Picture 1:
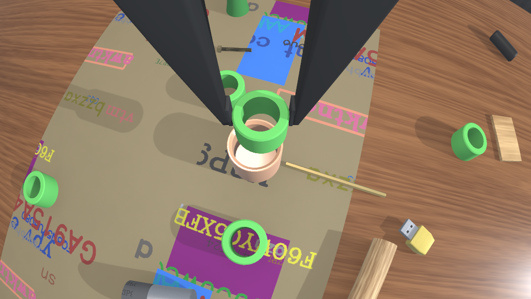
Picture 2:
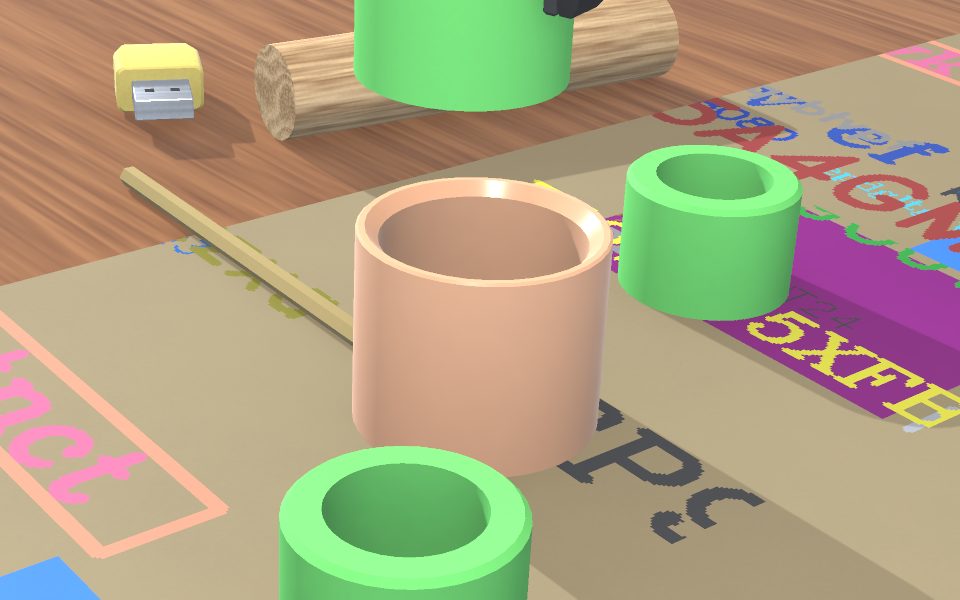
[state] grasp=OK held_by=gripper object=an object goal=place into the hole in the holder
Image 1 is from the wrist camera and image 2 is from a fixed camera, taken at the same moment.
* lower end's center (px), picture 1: [261, 129]
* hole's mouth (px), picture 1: [254, 144]
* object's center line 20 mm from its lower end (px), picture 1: [260, 114]
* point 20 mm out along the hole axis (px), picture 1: [253, 132]
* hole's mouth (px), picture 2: [484, 227]
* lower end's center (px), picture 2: [461, 72]
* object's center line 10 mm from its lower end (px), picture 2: [464, 4]
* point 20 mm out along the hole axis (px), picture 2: [491, 99]
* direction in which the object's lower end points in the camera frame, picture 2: [-0.05, 0.89, 0.45]
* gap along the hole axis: 23.3 mm
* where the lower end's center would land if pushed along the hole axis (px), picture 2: [455, 221]
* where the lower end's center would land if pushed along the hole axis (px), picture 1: [261, 142]

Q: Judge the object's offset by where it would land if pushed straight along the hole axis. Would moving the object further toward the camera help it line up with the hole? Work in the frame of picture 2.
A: Yes

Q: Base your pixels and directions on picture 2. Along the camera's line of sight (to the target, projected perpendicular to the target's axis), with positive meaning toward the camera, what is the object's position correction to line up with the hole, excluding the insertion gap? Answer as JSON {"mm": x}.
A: {"mm": 1.6}

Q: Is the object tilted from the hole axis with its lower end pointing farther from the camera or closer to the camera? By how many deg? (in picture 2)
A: 0 degrees

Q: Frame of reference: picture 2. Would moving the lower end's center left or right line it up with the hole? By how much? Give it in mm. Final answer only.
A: right, 4.4 mm

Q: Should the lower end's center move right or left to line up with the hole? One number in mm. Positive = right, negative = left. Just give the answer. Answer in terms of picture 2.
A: +4.4
